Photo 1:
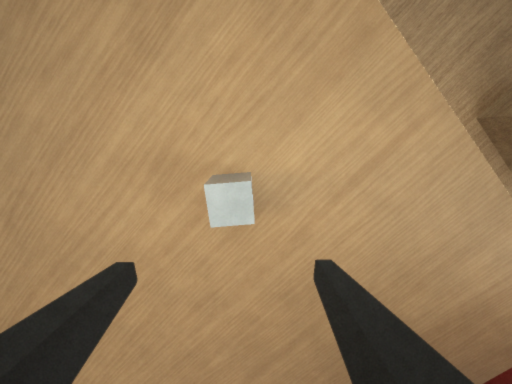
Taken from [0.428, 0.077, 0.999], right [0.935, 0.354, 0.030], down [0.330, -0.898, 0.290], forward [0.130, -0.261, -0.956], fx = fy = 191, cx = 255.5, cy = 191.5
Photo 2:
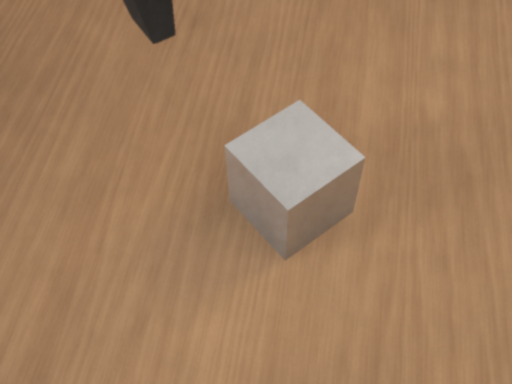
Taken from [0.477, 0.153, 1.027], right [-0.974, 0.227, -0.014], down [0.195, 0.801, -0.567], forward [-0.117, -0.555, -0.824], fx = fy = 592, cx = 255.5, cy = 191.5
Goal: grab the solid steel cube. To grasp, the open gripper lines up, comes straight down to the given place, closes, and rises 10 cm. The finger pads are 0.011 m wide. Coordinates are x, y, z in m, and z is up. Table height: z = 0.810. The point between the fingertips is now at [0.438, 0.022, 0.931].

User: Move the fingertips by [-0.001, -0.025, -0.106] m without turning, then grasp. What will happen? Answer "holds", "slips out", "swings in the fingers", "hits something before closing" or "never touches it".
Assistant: holds

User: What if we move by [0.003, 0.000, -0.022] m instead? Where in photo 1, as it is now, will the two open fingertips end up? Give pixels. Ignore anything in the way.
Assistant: [164, 244] and [306, 243]

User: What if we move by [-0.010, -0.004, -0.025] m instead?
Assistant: [141, 240] and [279, 239]
